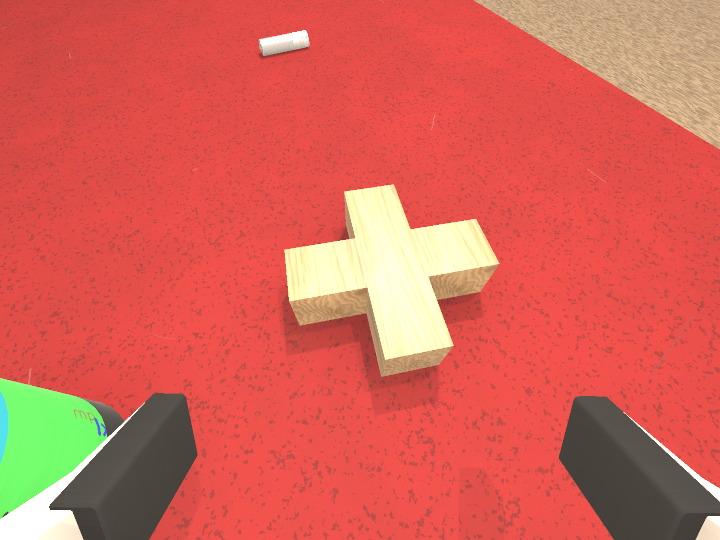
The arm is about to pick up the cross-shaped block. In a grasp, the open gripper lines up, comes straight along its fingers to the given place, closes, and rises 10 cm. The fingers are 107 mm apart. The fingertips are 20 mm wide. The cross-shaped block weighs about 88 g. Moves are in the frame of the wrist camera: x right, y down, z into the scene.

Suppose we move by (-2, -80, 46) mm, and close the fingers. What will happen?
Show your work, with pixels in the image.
Open fingertips: (244, 188) and (489, 189)
Their height above the table: 60 mm
Way in: clear.
Between the pads: nothing. They close 30 mm to the side of it.
Answer: The fingers miss it, and close on air.

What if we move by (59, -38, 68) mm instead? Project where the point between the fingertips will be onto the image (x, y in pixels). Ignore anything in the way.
(486, 284)

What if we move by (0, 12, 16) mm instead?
(375, 437)
